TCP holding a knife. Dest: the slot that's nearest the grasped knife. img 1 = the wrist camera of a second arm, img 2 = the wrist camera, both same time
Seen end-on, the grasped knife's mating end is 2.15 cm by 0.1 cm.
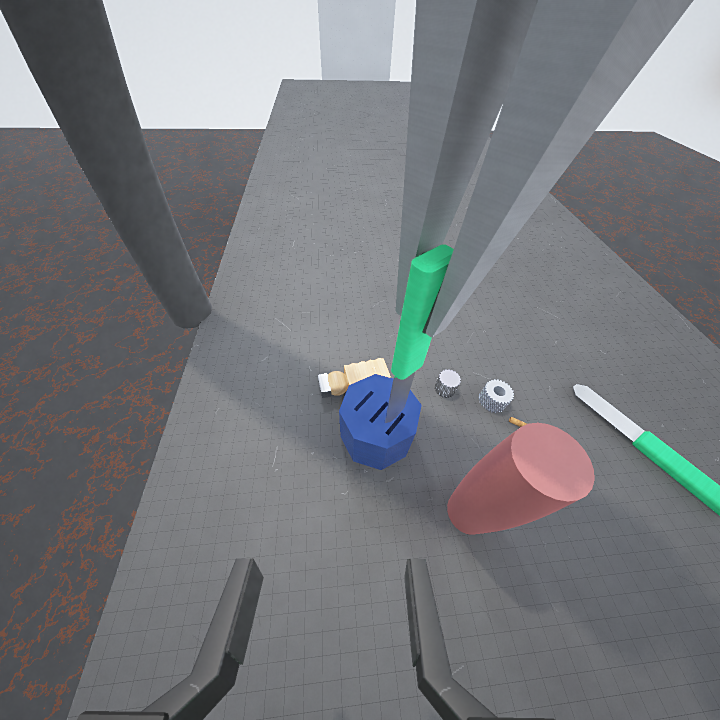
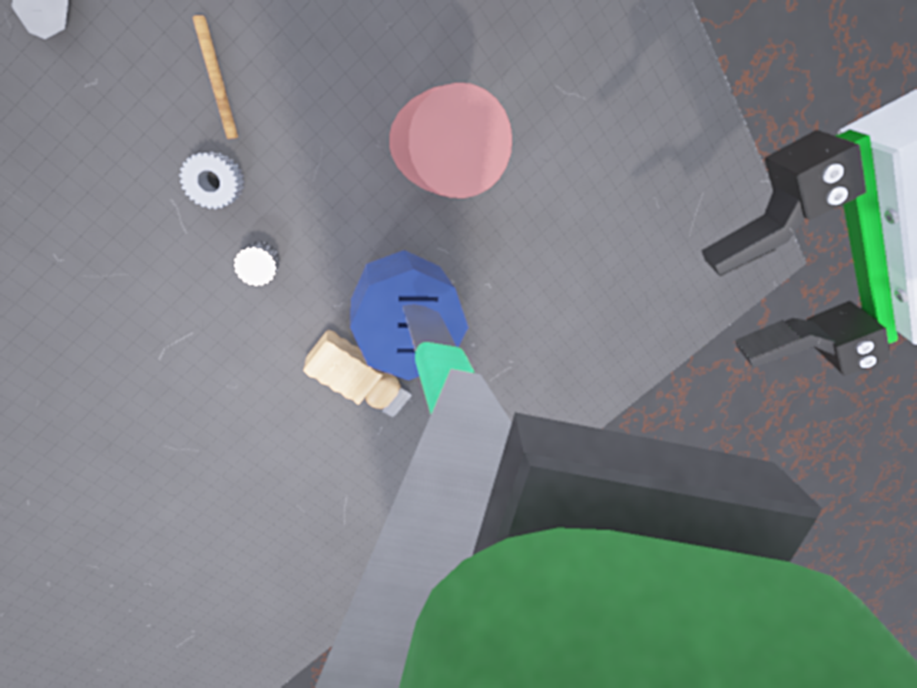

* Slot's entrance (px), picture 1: [395, 423]
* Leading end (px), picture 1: [393, 419]
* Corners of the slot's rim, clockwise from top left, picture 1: [401, 412], [405, 414], [388, 435], [385, 432]
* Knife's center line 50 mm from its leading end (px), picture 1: [402, 386]
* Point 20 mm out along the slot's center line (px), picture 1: [398, 412]
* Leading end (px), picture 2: [419, 305]
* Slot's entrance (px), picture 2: [418, 299]
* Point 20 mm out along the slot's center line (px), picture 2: [423, 309]
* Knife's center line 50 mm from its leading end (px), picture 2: [432, 337]
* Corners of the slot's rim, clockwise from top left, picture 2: [398, 295], [438, 296], [438, 302], [398, 301]
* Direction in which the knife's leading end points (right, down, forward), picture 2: [-0.20, -0.39, 0.90]
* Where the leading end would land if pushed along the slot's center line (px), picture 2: [418, 303]
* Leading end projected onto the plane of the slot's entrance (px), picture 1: [392, 421]
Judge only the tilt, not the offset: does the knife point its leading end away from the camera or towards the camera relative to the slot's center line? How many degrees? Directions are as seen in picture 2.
0 deg
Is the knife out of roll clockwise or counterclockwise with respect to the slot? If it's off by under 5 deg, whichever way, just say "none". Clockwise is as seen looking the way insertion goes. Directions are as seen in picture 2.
Clockwise
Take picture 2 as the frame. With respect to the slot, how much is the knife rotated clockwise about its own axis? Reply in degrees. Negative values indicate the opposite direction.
+10
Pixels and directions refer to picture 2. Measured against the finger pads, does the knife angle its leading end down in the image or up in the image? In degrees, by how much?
Down, 1 deg
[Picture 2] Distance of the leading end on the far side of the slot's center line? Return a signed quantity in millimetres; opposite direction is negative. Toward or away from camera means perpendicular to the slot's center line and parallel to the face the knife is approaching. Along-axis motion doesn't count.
+2.4
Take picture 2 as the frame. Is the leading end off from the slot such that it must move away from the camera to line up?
No
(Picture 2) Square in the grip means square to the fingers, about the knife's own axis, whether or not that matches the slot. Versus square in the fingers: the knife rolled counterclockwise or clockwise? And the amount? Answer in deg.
Clockwise, 3 deg
